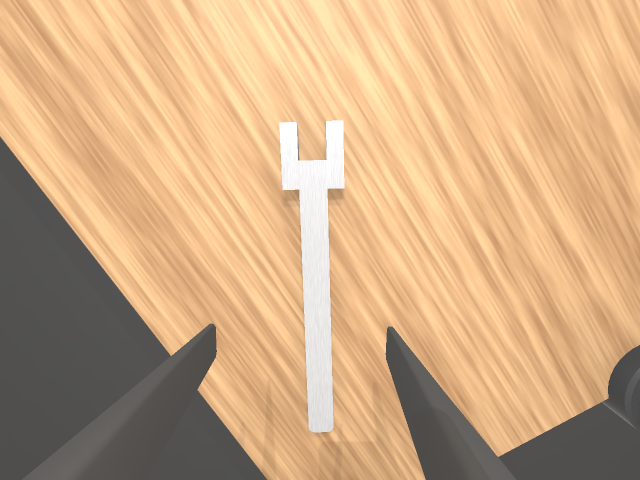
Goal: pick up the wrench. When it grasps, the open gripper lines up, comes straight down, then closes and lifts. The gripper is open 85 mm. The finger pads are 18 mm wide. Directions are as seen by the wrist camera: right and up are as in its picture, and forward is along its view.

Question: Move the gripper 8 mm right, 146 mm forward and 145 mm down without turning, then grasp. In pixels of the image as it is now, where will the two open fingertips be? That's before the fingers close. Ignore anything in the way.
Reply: (273, 443) and (363, 445)

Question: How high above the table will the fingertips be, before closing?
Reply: 9 mm

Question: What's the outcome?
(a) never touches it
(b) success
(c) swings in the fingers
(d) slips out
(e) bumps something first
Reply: a

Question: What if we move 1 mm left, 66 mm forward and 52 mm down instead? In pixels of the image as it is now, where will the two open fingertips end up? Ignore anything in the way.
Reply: (245, 383) and (365, 385)

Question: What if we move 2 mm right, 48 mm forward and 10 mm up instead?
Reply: (242, 300) and (373, 302)

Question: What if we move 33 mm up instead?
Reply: (216, 274) and (386, 276)

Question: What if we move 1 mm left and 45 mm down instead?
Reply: (215, 429) and (385, 432)

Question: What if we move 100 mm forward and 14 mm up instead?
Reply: (255, 283) and (360, 285)

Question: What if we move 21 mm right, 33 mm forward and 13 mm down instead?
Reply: (269, 344) and (410, 346)

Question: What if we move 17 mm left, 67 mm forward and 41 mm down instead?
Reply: (223, 368) and (342, 370)

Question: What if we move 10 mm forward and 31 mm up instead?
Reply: (222, 275) and (382, 277)
